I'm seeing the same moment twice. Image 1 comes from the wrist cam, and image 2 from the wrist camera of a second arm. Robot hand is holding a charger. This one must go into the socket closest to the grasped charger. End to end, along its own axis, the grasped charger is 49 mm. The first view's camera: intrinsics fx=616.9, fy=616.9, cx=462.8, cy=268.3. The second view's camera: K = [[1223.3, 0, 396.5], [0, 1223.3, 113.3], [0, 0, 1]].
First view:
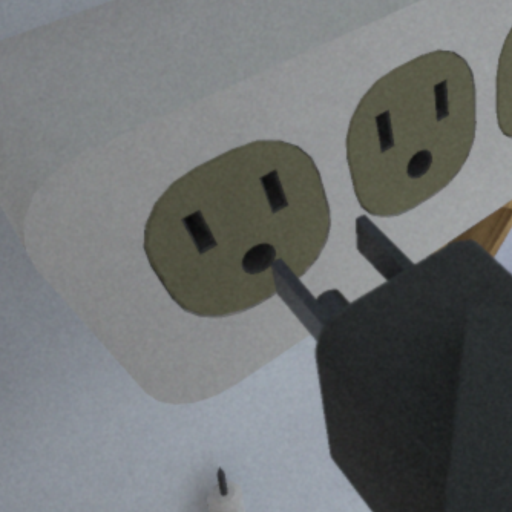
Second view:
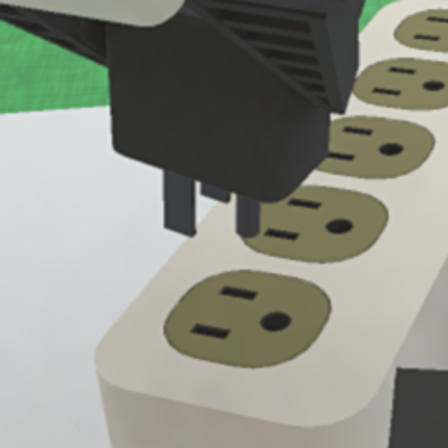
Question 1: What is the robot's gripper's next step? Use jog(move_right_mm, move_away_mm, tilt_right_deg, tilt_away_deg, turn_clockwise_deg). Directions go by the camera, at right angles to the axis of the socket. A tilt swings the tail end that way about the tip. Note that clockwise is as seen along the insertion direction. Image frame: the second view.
jog(3.0, -4.7, -6, 4, -5)
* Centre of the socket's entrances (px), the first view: (248, 234)
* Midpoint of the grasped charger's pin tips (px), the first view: (322, 274)
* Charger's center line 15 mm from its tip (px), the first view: (387, 348)
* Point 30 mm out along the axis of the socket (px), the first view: (356, 352)
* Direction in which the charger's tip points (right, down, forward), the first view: [-0.66, -0.63, 0.40]
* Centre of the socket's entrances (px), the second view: (248, 316)
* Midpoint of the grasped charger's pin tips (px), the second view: (221, 223)
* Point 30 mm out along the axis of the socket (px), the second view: (232, 187)
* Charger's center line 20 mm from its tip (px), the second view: (221, 135)
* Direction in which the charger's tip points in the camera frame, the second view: [-0.08, 0.85, 0.51]
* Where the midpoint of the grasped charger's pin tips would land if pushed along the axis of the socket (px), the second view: (231, 304)
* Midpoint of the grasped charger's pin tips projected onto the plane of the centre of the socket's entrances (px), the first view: (253, 204)
